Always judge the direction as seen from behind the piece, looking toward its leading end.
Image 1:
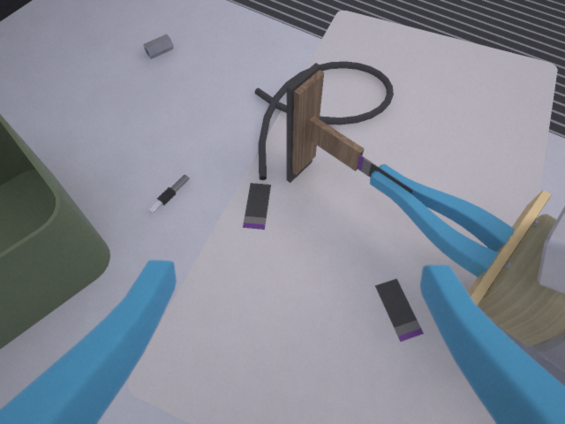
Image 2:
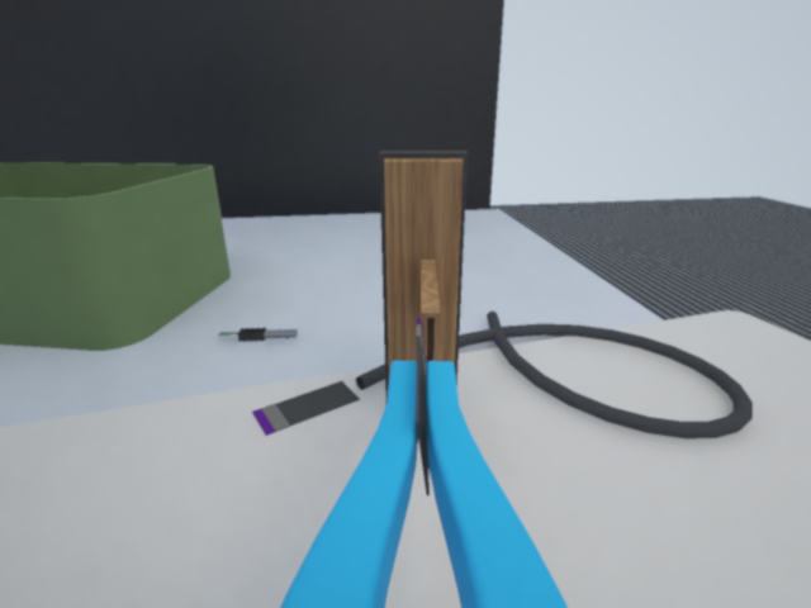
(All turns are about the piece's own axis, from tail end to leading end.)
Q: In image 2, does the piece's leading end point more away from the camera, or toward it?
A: Away
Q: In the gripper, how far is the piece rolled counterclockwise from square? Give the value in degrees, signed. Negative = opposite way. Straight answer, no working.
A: 7.0
